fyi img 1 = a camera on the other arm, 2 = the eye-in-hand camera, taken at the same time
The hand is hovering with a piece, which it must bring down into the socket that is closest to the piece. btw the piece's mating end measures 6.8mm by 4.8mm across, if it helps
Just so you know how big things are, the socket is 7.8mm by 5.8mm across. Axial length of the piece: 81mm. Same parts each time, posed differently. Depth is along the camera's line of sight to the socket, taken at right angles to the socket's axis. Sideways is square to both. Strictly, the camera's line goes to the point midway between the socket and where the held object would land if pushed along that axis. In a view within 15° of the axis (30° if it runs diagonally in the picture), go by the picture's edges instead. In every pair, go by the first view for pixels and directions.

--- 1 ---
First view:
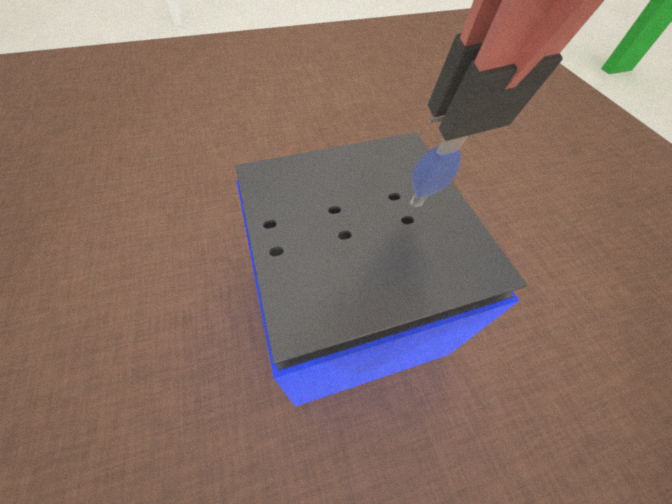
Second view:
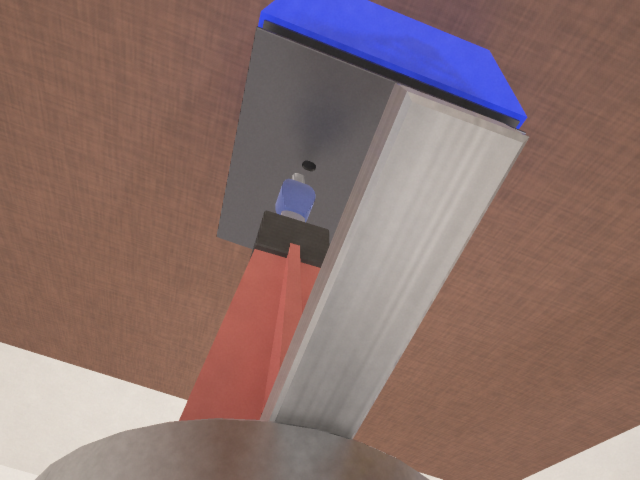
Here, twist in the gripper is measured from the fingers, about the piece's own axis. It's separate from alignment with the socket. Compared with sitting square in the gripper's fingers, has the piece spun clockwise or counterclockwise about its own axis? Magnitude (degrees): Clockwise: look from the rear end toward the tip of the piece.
clockwise, 2°
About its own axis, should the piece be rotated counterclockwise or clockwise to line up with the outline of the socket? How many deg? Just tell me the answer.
counterclockwise, 2°
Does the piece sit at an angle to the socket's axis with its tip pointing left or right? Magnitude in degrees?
left, 6°
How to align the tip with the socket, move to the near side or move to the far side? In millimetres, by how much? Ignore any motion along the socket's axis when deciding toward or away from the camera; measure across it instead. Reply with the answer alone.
near side, 3.1 mm
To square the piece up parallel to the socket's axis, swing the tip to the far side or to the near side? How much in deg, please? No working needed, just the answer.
near side, 14°
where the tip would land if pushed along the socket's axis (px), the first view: [411, 216]

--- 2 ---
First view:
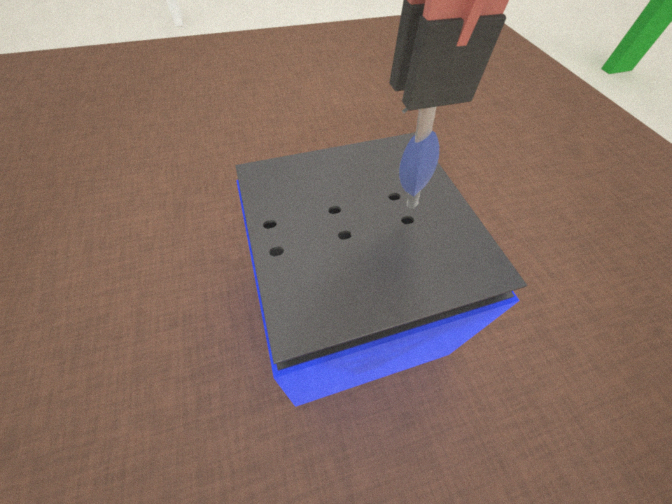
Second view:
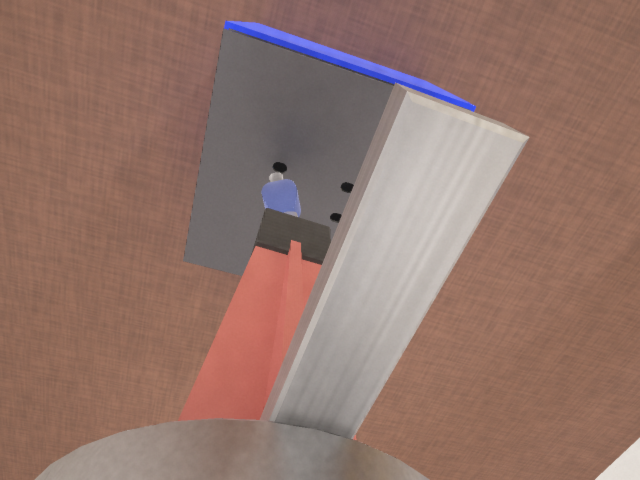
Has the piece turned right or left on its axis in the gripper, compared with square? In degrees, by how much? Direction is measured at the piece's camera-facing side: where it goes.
right, 28°
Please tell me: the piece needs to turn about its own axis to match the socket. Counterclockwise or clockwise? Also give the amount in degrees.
clockwise, 26°
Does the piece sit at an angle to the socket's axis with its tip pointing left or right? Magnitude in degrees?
right, 6°
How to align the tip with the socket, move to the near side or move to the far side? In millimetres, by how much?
near side, 1.4 mm
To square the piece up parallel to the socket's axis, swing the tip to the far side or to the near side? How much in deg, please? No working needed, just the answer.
near side, 8°
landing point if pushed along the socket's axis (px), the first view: [407, 218]

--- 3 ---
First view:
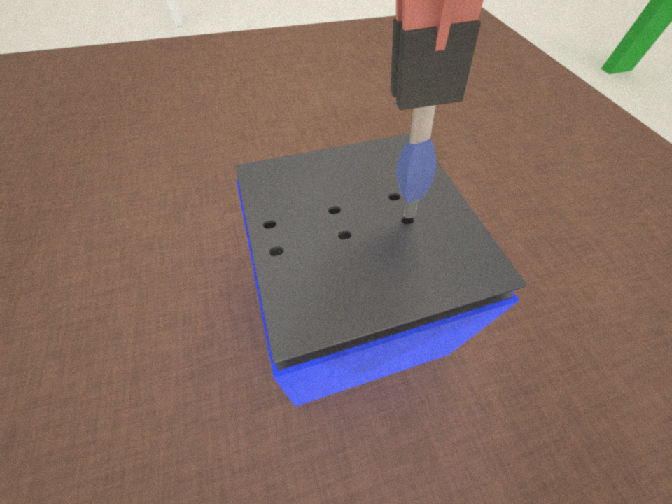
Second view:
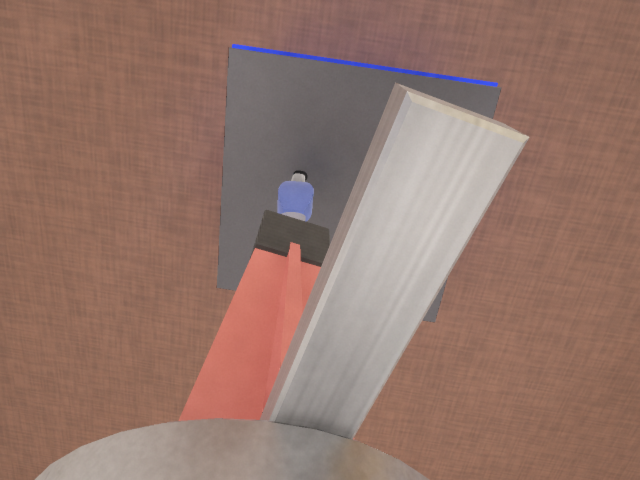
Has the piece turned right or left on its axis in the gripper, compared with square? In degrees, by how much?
right, 14°
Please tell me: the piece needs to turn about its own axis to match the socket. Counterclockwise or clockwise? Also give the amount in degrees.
clockwise, 3°
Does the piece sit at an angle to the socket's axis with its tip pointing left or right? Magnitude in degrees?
right, 8°
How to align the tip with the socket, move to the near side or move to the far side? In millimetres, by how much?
near side, 0.2 mm
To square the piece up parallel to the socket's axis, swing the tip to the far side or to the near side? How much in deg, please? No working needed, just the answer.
far side, 2°
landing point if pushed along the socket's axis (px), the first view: [407, 219]

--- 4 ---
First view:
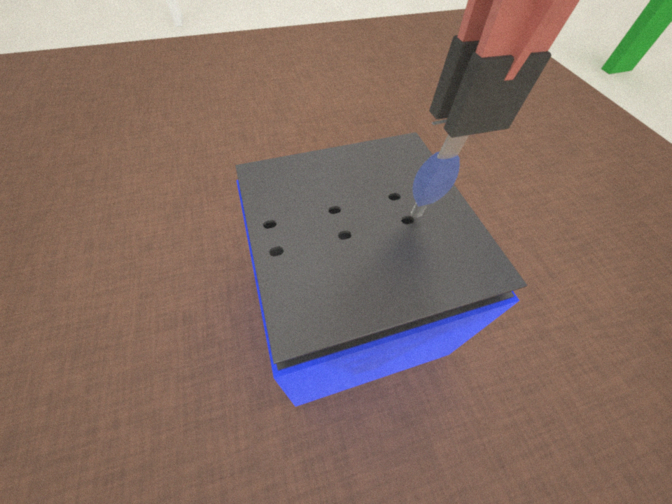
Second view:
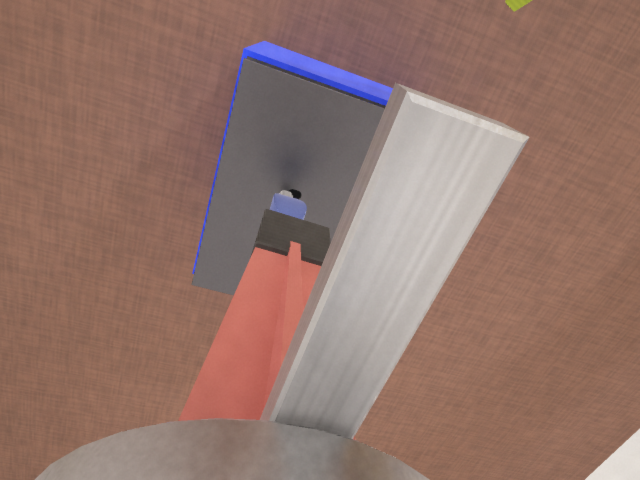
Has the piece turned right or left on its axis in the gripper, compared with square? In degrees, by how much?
0°
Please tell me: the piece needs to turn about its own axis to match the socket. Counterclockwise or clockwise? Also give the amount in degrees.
0°
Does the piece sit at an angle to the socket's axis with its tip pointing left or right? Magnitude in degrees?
left, 4°
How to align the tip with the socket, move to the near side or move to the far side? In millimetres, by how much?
near side, 2.9 mm
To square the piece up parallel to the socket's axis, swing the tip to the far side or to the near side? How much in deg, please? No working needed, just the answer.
near side, 7°
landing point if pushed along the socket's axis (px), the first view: [414, 218]
